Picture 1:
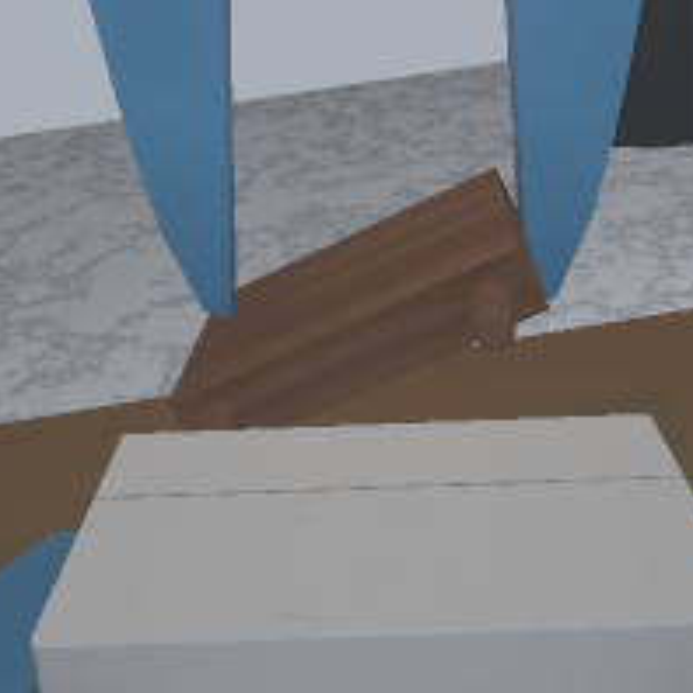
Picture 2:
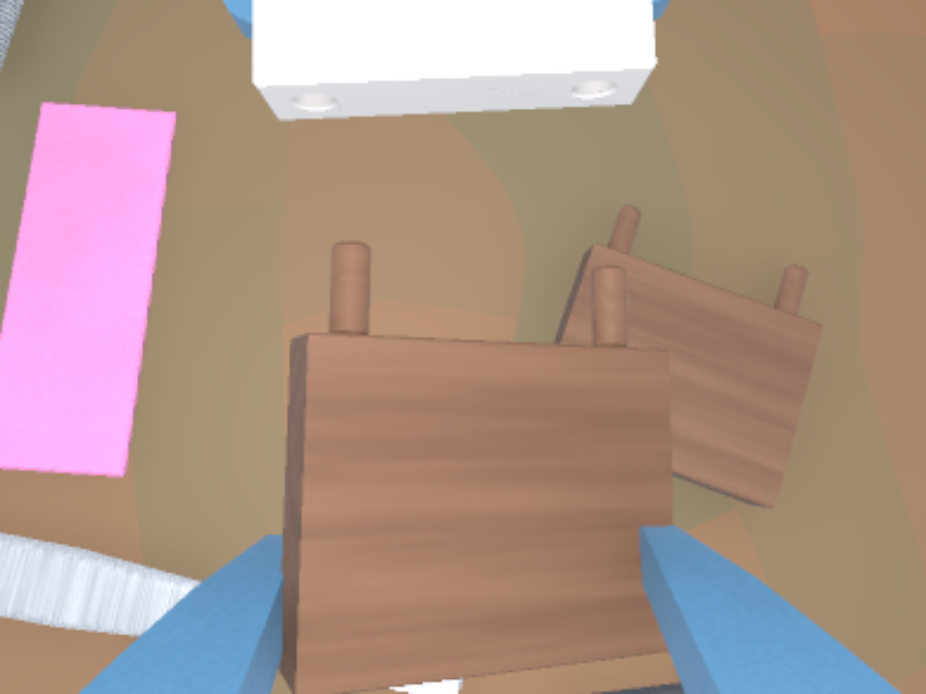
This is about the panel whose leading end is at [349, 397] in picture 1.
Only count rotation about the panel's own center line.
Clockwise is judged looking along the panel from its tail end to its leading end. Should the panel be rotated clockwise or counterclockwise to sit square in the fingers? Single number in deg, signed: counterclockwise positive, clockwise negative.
24

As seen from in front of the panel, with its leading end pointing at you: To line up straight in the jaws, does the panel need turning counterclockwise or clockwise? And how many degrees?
clockwise, 24°
